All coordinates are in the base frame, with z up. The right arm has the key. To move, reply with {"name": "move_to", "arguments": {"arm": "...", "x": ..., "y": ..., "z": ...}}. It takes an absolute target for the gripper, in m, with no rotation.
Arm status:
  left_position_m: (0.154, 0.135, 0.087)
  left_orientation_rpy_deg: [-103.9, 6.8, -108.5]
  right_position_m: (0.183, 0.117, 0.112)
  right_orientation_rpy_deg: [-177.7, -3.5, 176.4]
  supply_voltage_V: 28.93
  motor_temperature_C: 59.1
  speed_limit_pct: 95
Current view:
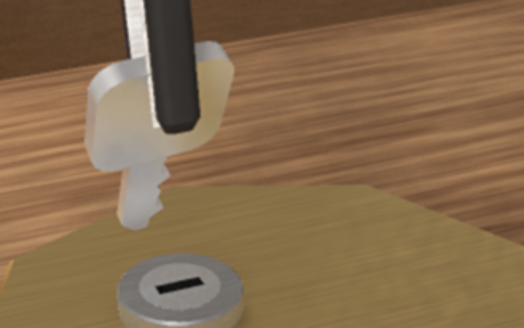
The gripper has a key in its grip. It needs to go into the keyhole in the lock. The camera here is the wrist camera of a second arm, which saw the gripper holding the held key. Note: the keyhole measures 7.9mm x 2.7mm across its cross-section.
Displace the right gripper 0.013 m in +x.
{"name": "move_to", "arguments": {"arm": "right", "x": 0.196, "y": 0.117, "z": 0.112}}
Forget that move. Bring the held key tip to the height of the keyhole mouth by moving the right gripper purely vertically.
{"name": "move_to", "arguments": {"arm": "right", "x": 0.183, "y": 0.117, "z": 0.106}}
